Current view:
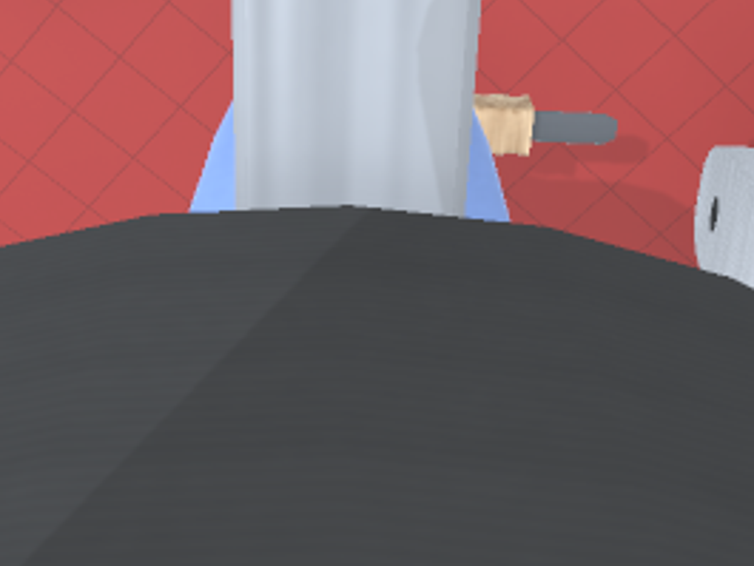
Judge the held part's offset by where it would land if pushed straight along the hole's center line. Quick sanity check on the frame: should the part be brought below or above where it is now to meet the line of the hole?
Below

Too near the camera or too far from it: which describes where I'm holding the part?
Too far from it.
